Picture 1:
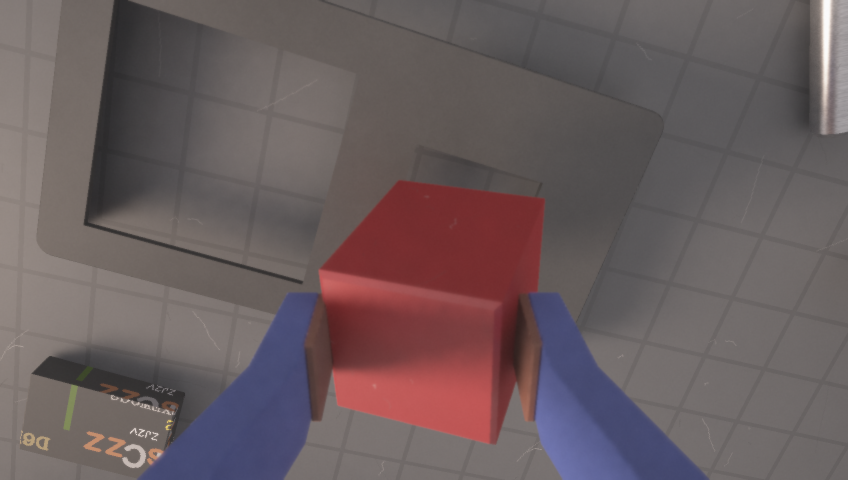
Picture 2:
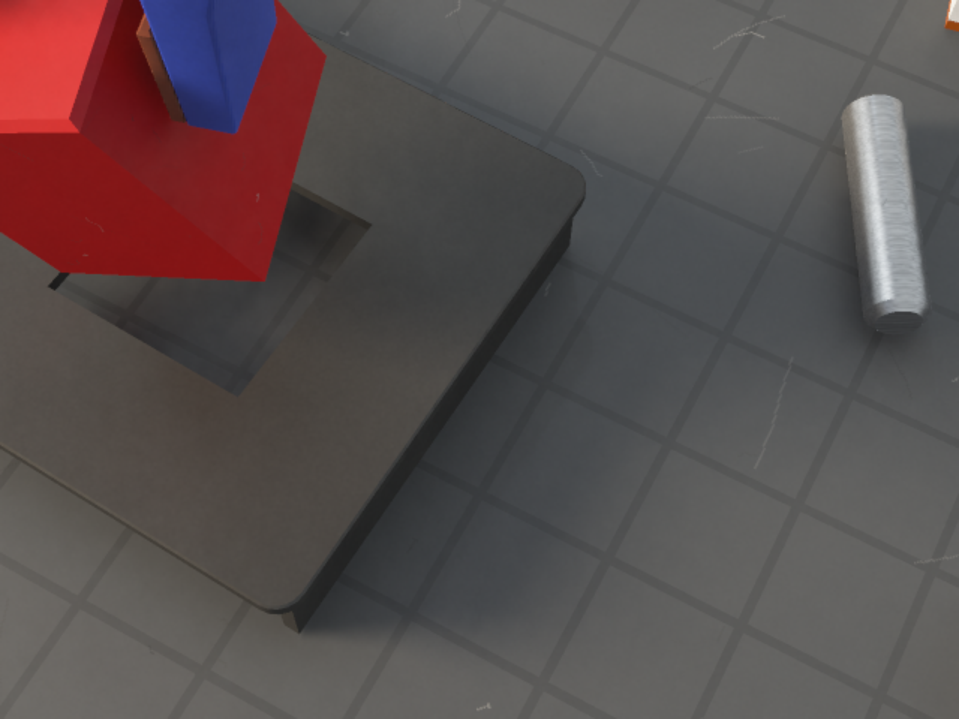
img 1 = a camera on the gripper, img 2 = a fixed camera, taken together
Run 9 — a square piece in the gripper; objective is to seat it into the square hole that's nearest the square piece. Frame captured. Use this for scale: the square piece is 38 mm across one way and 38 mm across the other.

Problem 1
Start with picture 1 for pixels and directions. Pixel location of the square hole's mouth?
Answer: (459, 224)

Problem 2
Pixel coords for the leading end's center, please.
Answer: (469, 250)

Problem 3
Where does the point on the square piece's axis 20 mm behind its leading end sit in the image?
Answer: (447, 292)

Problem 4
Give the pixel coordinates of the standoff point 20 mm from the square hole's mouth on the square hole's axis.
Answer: (464, 248)

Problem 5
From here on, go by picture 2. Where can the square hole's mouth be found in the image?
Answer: (212, 255)

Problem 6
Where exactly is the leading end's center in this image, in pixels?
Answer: (196, 169)

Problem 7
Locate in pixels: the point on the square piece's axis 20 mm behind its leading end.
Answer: (121, 103)

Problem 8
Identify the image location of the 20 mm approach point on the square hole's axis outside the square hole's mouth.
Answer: (193, 187)

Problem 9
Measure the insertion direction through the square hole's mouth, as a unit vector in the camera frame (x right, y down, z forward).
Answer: [-0.01, 0.47, 0.88]

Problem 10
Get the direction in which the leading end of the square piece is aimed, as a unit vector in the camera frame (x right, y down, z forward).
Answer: [0.38, 0.36, 0.85]

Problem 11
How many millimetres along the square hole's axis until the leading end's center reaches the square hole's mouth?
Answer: 24.2 mm

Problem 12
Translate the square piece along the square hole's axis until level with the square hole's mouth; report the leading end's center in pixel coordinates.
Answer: (219, 251)

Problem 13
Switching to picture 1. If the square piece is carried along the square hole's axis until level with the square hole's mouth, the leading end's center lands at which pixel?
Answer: (462, 221)

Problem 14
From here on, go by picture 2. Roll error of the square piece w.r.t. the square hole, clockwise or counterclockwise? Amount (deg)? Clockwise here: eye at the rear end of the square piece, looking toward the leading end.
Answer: 18 degrees counterclockwise

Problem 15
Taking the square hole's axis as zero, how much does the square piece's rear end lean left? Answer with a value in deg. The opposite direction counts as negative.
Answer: +23

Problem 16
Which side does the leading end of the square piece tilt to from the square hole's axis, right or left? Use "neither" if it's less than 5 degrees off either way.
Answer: right

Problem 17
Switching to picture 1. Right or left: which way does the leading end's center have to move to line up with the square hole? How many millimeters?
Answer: 1.1 mm left
